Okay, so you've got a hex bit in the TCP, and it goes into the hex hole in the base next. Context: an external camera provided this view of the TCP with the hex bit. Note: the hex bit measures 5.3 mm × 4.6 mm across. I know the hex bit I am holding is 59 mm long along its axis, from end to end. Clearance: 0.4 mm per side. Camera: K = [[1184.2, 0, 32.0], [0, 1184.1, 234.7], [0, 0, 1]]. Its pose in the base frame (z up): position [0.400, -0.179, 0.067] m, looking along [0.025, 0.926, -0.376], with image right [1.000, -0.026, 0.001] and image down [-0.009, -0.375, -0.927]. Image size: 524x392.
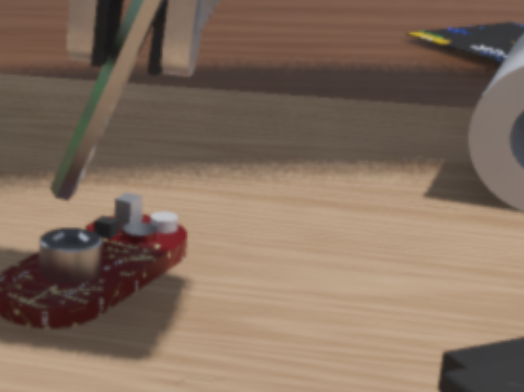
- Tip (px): [61, 192]
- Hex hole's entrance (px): [70, 238]
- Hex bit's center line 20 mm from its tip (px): [93, 123]
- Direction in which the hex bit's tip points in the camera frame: [-0.28, 0.63, 0.72]
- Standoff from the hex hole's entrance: 10 mm
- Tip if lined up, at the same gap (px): [71, 191]
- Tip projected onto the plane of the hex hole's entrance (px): [61, 239]
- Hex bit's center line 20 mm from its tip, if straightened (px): [62, 96]
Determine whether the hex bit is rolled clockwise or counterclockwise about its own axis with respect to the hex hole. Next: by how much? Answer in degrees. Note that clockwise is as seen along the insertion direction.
Hard to tell from this view: probably between 9.0° clockwise and 25.0° counterclockwise. I'd look again from closer, or from another side.
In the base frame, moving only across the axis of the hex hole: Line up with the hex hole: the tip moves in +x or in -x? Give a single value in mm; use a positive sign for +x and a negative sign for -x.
2
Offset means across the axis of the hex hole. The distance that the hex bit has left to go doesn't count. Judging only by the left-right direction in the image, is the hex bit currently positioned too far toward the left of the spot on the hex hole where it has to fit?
Yes
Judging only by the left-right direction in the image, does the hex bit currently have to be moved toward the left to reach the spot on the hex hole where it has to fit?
No
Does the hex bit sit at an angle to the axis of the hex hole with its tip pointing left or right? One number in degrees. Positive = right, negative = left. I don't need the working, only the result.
-16.9
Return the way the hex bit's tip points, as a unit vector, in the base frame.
[-0.27, 0.44, -0.86]
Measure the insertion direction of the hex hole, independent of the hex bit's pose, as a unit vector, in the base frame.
[0.00, 0.00, -1.00]
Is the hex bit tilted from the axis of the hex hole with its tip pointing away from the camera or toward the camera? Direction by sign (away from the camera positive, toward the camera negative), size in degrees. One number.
26.3
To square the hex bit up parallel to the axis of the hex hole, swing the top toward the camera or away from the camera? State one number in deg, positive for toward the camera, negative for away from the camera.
-26.3
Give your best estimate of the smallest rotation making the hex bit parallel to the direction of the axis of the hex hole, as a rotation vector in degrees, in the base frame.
[-26, -16, 0]
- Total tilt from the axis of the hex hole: 30.9°
